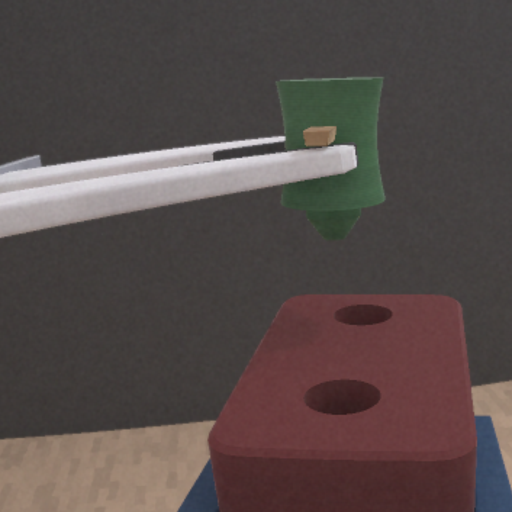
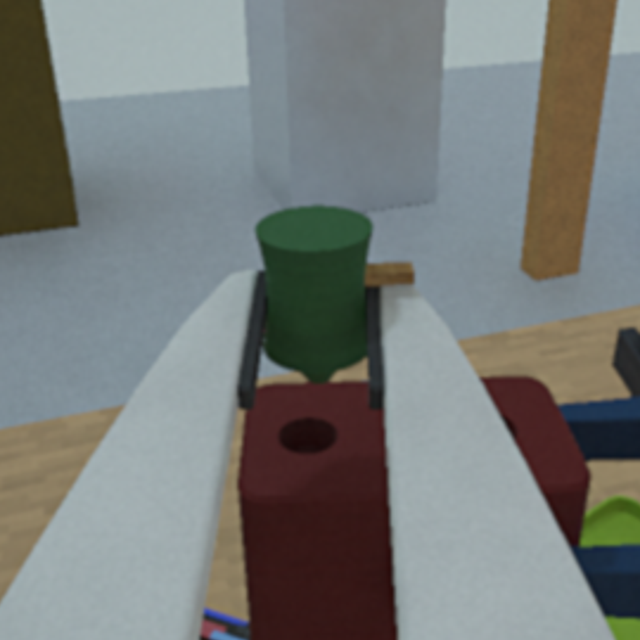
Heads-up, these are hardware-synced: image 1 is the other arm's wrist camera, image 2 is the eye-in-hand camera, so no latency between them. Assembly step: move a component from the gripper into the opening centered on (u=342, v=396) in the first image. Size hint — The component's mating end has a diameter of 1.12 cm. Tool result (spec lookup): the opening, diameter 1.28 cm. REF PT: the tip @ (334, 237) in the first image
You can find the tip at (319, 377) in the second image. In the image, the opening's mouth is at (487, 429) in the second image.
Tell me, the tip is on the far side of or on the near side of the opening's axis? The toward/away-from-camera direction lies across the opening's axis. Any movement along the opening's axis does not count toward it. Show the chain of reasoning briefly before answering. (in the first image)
The first image: tip at (334, 237), opening at (342, 396)
The second image: tip at (319, 377), opening at (487, 429)
Let g be the gap along the axis, d the offset away from the first image's camera, and s the offset to the right in the first image
s ≈ -0.1 mm
In the first image it looks 32.1 mm out along the axis: 0.89 g + 0.45 d = 32.1
In the second image it looks -33.2 mm across the axis (right is positive): -0.92 d - 0.39 s = -33.2
Solving: g = 17.8 mm, d = 36.1 mm
Final answer: Far side
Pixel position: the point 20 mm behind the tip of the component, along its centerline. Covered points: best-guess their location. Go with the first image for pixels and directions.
(331, 139)
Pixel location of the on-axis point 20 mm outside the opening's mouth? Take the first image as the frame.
(336, 280)
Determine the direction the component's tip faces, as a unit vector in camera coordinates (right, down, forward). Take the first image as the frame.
[0.00, 0.96, 0.28]
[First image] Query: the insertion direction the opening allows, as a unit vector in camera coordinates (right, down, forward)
[0.00, 0.96, 0.28]
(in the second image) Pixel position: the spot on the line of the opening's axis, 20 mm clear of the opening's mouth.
(494, 348)
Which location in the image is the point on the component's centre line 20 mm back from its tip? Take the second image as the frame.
(316, 286)
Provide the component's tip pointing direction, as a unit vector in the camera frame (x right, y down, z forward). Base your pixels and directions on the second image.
[0.01, 0.89, 0.45]
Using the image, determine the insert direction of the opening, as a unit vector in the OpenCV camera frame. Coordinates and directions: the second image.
[0.01, 0.89, 0.45]
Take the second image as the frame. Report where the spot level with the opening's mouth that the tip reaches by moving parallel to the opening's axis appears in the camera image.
(320, 450)
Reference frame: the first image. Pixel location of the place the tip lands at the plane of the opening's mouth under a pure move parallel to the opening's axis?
(337, 318)
